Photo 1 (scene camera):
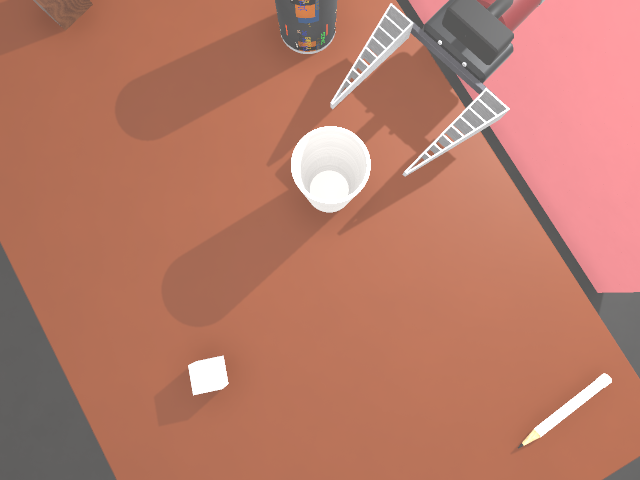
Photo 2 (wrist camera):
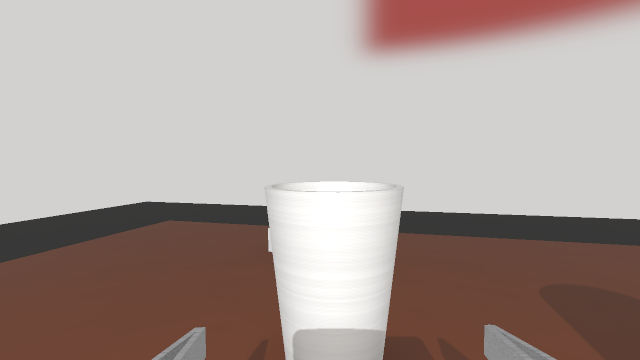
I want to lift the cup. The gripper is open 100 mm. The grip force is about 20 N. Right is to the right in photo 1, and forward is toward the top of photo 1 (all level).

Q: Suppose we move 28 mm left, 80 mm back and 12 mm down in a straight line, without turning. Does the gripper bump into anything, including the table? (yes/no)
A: yes
